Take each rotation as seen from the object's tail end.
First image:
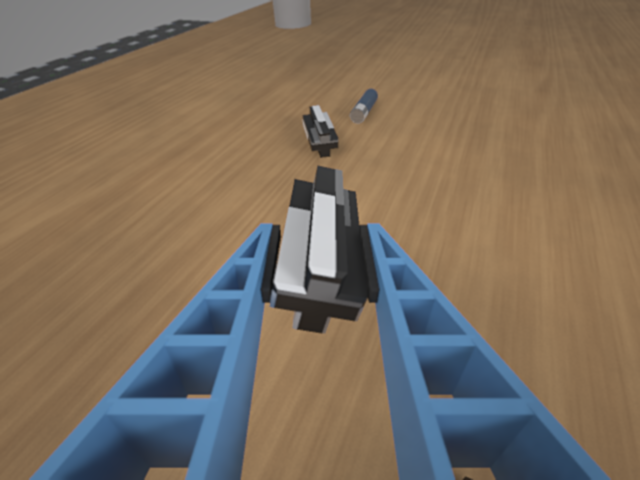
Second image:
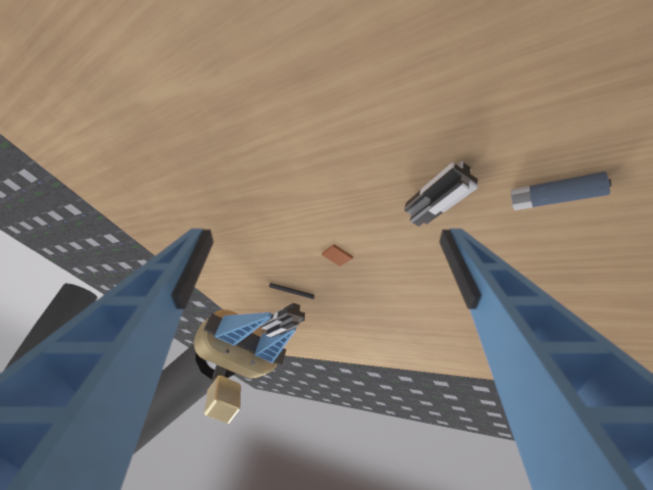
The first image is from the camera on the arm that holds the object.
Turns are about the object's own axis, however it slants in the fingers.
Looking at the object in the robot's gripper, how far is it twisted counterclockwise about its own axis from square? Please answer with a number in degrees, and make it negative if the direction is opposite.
-12
